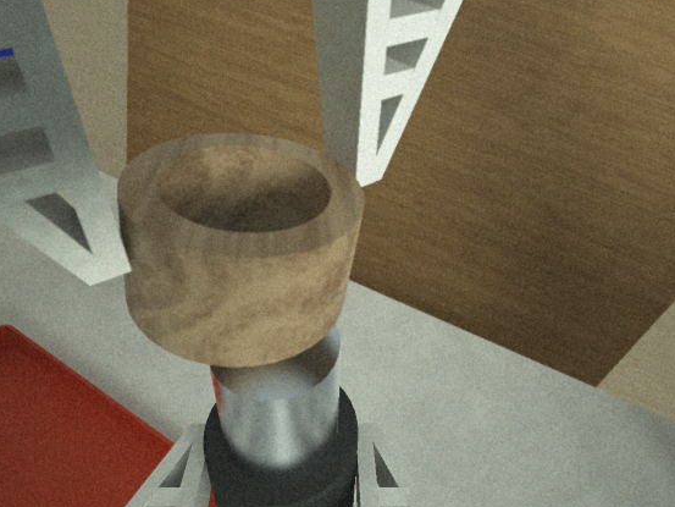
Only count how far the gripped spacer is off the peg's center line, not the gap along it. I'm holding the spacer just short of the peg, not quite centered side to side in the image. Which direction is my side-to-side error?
Leftward.
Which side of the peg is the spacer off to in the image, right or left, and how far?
Left, 4.5 mm
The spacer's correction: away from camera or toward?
Toward the camera.
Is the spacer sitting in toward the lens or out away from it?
out
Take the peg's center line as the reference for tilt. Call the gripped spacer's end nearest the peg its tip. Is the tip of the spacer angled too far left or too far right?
Too far left
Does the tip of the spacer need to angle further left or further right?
Further right
